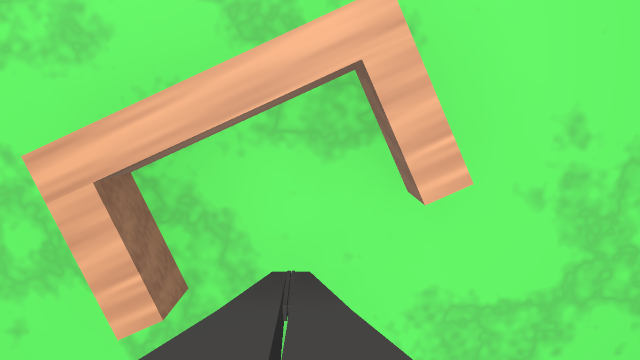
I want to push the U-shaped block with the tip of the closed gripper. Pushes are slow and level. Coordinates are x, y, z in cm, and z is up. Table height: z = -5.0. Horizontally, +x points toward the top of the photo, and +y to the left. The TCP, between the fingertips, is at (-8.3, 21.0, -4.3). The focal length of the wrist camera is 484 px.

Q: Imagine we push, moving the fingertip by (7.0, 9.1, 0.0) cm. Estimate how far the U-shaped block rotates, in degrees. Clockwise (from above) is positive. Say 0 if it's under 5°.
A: 41

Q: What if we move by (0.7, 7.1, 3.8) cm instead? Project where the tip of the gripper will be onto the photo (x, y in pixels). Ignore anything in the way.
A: (6, 296)
